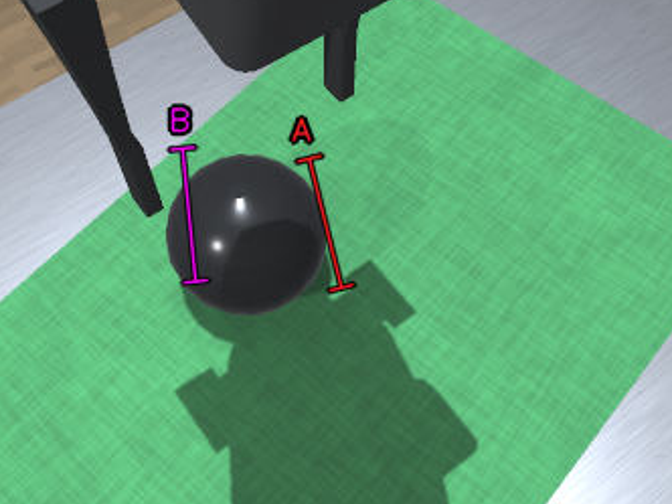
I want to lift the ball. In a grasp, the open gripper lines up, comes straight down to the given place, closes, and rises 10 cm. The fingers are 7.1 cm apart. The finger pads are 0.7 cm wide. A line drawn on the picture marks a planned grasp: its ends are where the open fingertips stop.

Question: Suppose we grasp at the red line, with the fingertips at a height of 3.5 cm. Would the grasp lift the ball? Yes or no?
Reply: No
